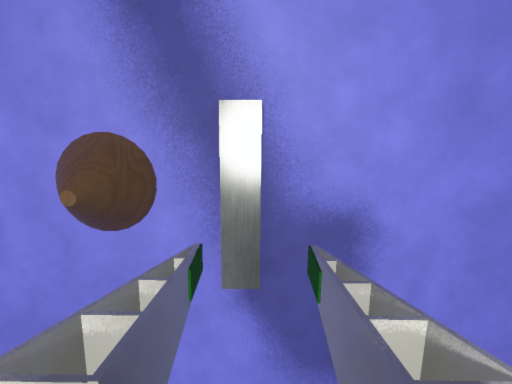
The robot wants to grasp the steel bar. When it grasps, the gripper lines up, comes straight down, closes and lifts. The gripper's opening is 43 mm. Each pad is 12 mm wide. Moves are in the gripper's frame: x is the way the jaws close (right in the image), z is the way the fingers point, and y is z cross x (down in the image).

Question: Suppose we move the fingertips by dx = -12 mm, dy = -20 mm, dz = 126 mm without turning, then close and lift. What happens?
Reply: It's held firmly, and lifts cleanly.
